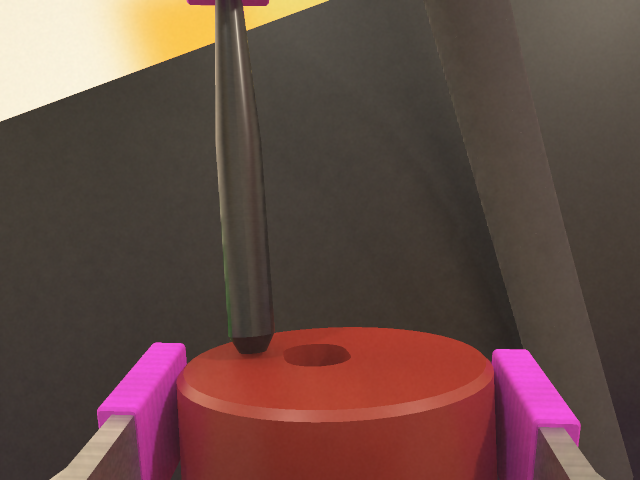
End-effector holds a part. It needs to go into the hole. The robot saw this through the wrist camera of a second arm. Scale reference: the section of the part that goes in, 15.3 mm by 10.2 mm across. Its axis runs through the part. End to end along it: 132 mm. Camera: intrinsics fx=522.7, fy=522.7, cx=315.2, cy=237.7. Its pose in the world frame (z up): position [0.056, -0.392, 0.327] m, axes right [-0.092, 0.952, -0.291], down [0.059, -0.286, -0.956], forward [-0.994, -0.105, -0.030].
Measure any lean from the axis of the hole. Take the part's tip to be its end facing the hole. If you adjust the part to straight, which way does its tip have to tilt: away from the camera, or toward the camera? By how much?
Away from the camera, 5 degrees
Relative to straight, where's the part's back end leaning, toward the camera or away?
It's leaning away from the camera.
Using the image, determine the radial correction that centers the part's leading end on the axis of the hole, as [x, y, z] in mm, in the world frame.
[1.0, 13.9, -3.5]
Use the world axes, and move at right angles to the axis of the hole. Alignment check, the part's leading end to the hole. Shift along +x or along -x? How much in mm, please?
1.0 mm +x
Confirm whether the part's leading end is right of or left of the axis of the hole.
left
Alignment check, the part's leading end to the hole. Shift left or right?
right
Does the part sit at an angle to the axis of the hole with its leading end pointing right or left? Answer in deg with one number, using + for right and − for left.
+2
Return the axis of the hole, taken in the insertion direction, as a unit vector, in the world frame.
[0.02, -0.25, -0.97]
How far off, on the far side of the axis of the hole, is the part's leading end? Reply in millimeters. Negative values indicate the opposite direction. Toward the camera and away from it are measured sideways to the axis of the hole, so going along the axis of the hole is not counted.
+3.3
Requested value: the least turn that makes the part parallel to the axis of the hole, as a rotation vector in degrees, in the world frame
[-2, 4, -1]
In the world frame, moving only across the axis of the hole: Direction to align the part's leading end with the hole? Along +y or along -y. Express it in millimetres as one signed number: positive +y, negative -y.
+13.9
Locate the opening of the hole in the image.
[316, 354]
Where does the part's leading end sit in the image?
[252, 350]
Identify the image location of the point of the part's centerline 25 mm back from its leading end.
[245, 239]
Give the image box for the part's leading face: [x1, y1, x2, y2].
[239, 347, 266, 354]
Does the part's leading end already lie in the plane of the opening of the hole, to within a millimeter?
yes
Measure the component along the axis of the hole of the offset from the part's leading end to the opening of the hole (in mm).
0.9
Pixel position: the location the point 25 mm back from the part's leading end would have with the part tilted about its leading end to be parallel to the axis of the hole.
[247, 239]
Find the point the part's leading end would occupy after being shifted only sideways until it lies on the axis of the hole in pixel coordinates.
[315, 350]
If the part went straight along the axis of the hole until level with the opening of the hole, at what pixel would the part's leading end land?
[253, 354]
